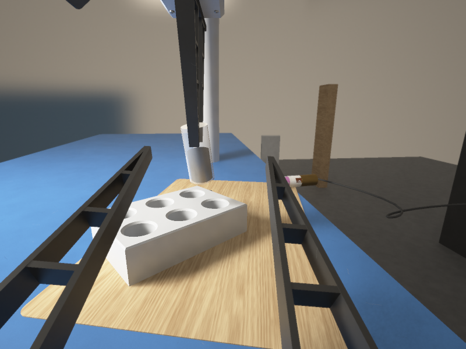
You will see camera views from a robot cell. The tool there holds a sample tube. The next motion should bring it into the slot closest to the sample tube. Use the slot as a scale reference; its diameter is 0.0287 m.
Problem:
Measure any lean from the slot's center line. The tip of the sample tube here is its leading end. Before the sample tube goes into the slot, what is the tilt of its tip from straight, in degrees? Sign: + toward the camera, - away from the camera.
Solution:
-8°
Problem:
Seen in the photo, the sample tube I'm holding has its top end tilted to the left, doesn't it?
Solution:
Yes
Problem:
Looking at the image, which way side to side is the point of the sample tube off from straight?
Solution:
Right
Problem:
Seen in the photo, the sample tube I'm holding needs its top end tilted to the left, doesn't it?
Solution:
No
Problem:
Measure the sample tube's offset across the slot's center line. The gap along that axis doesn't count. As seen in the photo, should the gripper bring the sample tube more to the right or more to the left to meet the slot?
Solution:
It should bring it more to the right.
